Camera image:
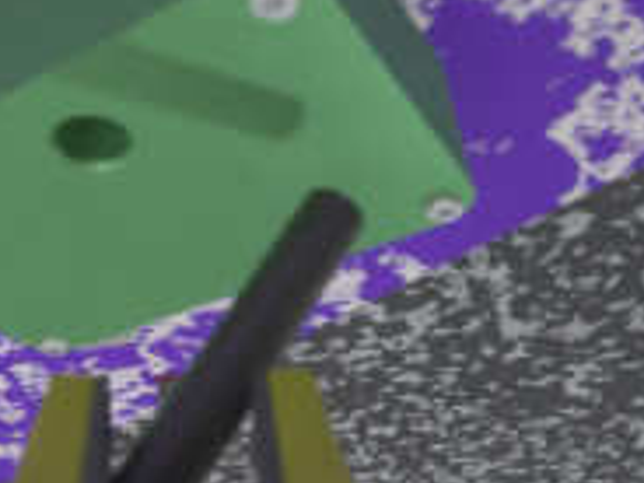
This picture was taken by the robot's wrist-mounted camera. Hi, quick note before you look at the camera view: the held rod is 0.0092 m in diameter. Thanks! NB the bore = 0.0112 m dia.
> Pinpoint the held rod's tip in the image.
[334, 211]
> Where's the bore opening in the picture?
[91, 144]
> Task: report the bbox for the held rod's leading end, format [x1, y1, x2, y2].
[305, 186, 365, 234]
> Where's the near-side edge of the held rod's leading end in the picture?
[338, 191]
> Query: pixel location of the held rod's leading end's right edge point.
[365, 225]
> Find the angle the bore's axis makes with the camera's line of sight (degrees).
52
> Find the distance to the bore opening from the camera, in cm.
12.3 cm
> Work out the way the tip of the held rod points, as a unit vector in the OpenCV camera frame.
[0.53, -0.68, 0.51]
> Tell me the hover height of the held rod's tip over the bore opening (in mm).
11.1
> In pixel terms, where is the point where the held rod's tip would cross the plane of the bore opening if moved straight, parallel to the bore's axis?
[326, 147]
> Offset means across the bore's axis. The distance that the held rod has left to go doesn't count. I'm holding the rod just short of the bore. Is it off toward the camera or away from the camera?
It's off away from the camera.
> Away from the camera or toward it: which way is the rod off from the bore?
away
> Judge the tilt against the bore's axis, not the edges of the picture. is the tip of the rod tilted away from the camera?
yes
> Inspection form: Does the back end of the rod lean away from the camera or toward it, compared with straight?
The back end leans 2° toward the camera.
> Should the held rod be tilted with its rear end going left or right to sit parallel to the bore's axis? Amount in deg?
33° right
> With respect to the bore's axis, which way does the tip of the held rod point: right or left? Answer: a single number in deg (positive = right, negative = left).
+33
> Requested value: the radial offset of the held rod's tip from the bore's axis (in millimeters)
33.8
